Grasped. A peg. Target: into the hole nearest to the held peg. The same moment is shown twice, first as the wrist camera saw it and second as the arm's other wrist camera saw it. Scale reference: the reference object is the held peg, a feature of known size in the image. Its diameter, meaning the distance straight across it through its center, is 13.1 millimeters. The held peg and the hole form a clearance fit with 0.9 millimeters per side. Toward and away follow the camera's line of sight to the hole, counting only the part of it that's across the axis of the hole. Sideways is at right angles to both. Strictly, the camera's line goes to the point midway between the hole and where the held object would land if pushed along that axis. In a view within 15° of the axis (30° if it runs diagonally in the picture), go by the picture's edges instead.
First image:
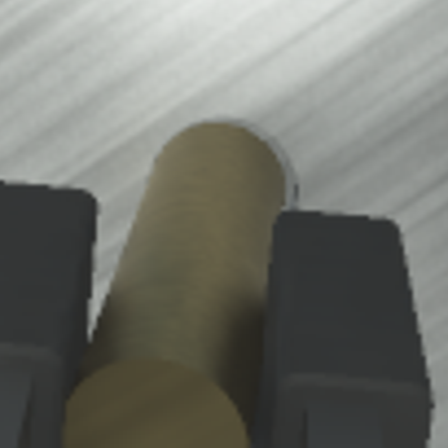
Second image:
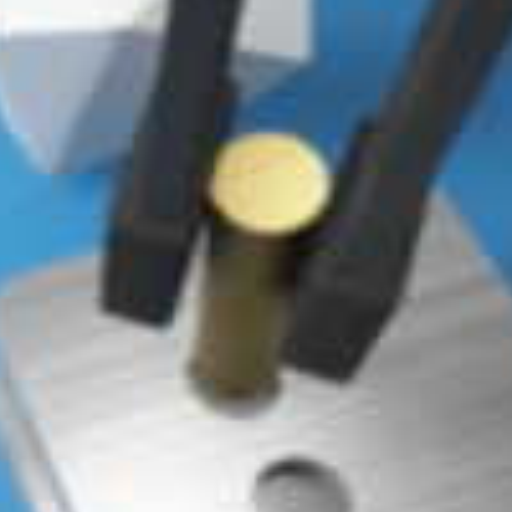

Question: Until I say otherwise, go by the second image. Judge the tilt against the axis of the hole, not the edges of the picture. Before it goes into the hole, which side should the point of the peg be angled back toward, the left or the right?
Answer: It should be angled back toward the left.
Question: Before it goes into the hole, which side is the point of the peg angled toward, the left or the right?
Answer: It's angled toward the right.
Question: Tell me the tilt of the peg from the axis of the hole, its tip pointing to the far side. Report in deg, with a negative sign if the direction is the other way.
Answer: 9
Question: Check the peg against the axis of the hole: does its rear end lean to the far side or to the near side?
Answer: Near side
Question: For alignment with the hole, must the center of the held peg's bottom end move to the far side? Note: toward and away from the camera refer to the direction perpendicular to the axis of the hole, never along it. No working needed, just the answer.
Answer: No
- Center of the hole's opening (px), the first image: [222, 192]
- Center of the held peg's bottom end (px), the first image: [218, 187]
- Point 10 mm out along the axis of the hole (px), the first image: [222, 217]
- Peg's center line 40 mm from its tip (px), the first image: [165, 395]
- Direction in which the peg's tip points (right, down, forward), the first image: [0.12, -0.17, 0.98]
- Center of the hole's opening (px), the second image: [234, 378]
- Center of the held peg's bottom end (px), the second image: [235, 362]
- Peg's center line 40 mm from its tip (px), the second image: [262, 215]
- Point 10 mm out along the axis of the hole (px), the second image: [247, 340]
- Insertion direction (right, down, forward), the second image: [-0.07, 0.48, 0.87]
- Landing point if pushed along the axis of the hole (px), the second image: [232, 371]
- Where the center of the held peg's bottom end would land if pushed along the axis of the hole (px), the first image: [218, 181]
